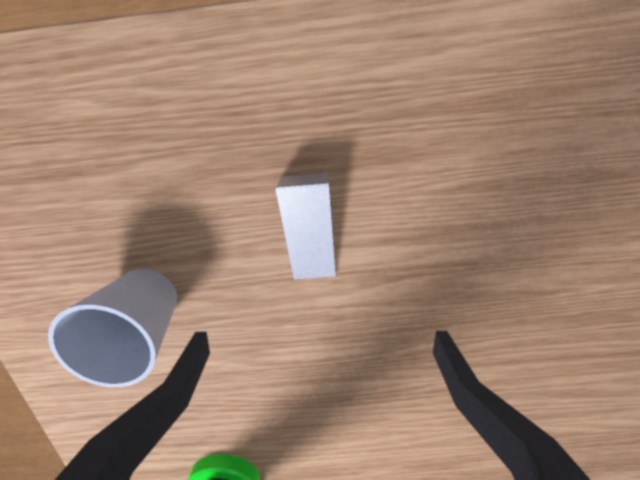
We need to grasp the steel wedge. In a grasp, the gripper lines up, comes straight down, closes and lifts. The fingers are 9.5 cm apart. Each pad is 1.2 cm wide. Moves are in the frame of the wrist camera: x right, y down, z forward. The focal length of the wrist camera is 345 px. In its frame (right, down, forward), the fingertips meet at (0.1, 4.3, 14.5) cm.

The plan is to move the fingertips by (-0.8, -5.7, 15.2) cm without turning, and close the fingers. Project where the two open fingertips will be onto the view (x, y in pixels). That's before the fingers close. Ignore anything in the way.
(255, 224) and (365, 224)

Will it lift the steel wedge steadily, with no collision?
Yes.
